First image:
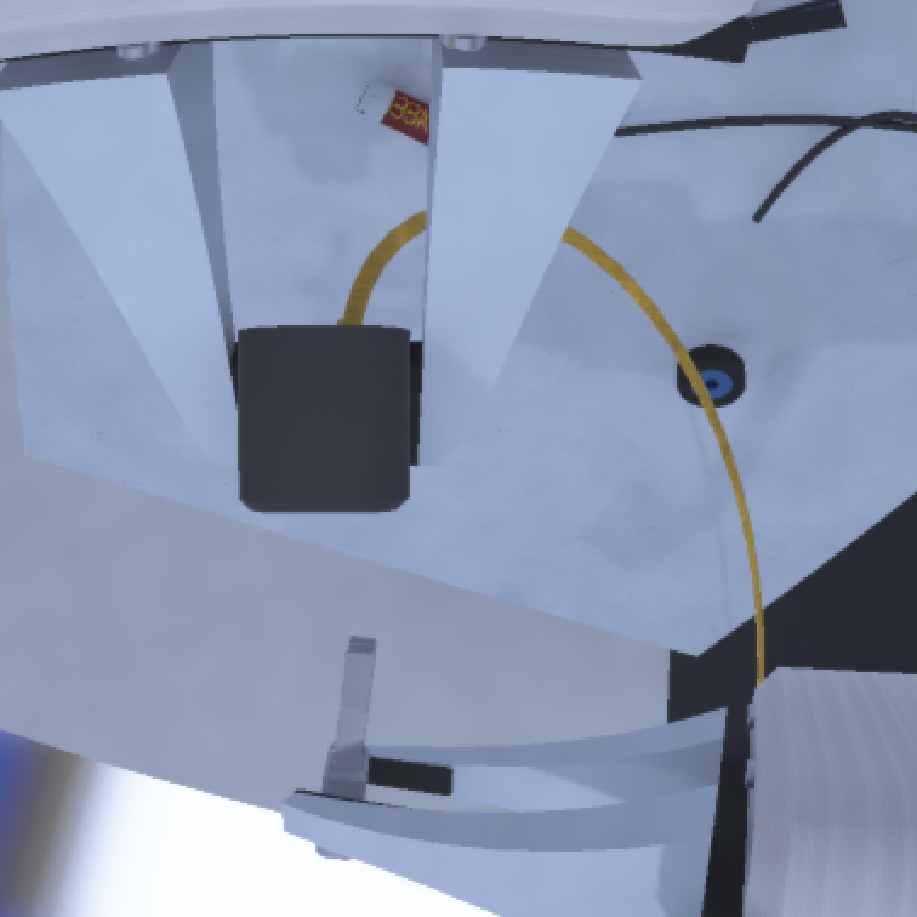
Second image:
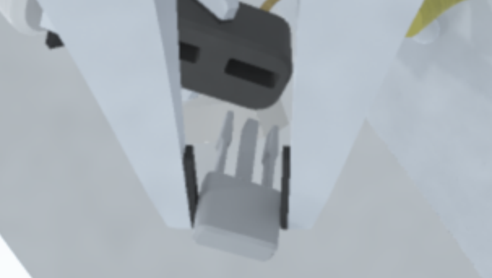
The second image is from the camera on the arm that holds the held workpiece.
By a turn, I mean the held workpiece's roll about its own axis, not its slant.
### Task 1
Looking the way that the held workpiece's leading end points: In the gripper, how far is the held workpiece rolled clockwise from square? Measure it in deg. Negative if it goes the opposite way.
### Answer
21.4
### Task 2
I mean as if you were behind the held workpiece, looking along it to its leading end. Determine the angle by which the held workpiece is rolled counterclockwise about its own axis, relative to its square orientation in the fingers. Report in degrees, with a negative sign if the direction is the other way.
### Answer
-21.4
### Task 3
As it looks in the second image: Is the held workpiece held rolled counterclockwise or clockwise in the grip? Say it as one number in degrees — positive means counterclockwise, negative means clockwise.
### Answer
-21.4
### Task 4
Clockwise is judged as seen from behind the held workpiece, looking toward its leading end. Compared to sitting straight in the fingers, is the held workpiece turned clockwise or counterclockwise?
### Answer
Clockwise
